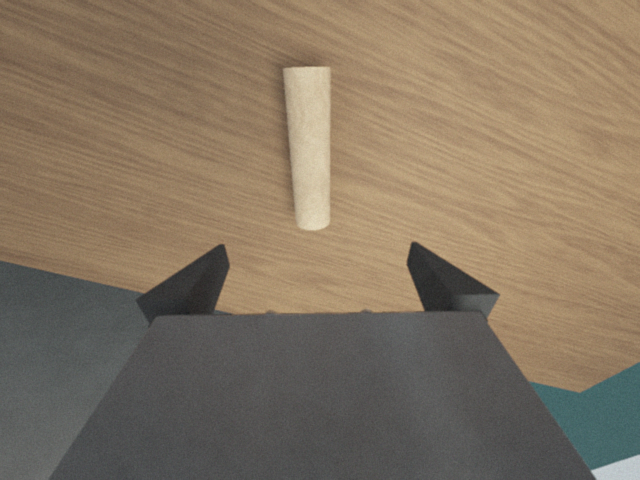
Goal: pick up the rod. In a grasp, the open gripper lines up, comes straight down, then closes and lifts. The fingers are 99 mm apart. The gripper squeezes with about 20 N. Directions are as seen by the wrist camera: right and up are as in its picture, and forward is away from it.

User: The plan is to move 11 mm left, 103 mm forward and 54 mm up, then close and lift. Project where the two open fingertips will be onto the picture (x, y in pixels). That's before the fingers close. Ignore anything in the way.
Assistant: [256, 192] and [358, 191]

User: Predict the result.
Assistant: It's held firmly, and lifts cleanly.
